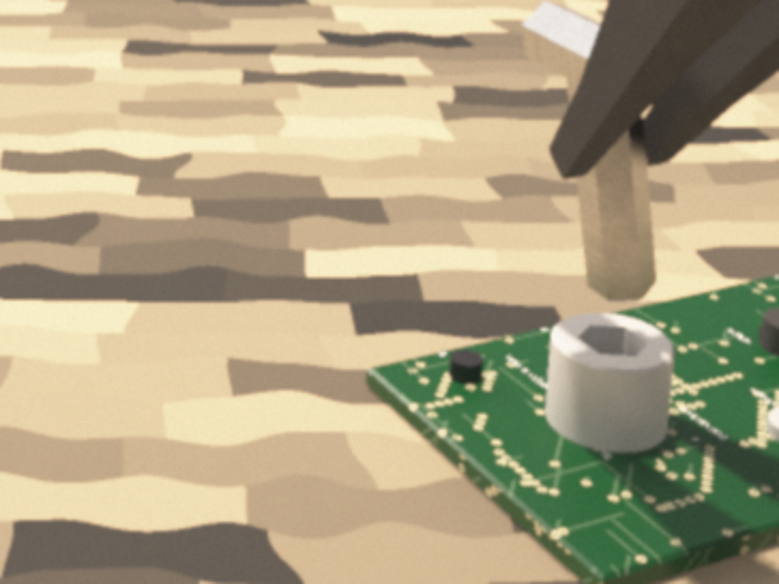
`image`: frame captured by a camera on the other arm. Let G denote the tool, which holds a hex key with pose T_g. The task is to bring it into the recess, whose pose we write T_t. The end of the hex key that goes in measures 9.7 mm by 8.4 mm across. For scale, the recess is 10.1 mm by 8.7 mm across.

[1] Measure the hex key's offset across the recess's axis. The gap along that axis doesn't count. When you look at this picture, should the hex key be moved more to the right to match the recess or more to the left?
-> left

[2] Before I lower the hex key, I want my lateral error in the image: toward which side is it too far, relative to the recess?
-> The right.
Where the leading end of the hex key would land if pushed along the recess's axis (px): (617, 341)

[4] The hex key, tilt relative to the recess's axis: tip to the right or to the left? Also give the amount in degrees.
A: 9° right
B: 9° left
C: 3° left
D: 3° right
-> A

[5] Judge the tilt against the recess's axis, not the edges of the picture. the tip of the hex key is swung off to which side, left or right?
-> right
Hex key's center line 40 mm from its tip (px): (598, 27)
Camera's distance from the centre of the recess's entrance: 24.9 cm
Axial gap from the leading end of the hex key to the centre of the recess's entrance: 8 mm
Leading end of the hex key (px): (622, 287)
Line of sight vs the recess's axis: 63°

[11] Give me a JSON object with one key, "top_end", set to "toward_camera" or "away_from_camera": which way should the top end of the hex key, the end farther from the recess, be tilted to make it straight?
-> {"top_end": "away_from_camera"}

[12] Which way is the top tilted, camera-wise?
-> Toward the camera.
